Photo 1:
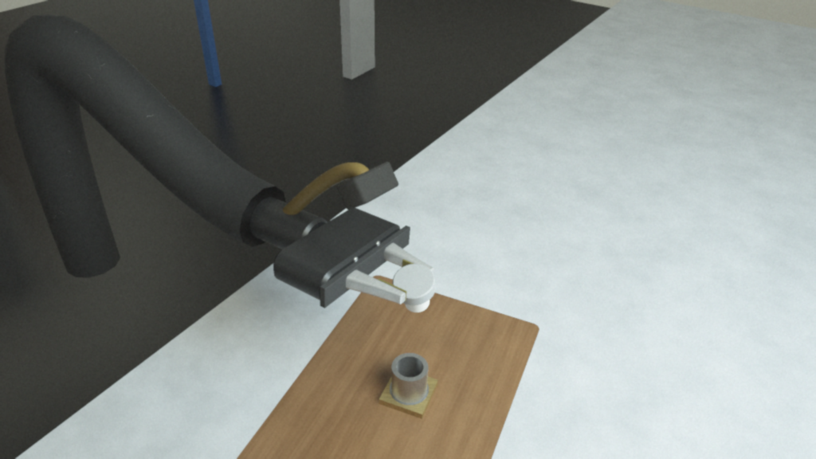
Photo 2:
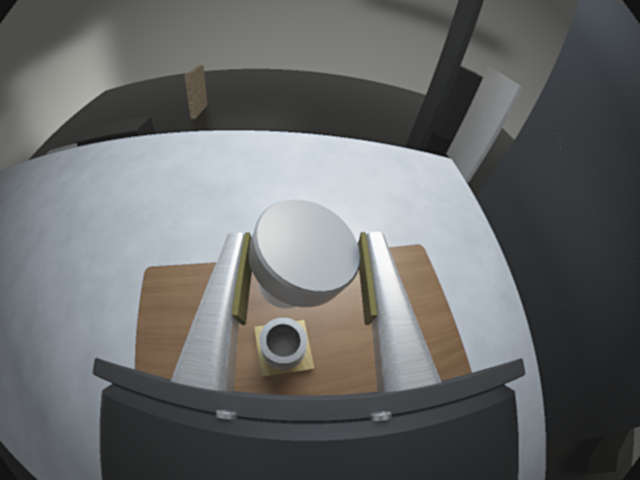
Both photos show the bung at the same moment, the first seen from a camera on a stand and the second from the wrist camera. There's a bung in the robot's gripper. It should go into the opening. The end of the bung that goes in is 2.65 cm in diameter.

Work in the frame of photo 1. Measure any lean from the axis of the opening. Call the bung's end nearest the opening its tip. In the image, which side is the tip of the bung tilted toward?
Right

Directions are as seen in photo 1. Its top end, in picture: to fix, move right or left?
right

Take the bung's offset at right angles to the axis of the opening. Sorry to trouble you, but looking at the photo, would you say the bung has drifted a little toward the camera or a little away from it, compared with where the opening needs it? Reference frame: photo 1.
toward

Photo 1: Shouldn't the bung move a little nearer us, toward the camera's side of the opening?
No

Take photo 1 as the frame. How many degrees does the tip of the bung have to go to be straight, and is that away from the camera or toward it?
13°, toward the camera

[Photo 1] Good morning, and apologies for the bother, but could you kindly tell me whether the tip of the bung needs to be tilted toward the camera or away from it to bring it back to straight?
Toward
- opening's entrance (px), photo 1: (410, 366)
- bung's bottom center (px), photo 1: (417, 301)
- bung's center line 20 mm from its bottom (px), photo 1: (415, 289)
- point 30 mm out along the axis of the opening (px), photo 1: (410, 346)
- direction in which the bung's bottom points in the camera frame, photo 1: [0.11, 0.64, 0.76]
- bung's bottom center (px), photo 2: (283, 284)
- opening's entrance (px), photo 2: (283, 340)
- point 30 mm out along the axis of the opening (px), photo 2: (283, 330)
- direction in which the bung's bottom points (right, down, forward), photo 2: [-0.38, 0.56, 0.73]
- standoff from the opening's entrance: 92 mm
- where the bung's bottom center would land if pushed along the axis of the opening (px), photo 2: (284, 333)
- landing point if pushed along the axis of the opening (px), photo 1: (414, 369)
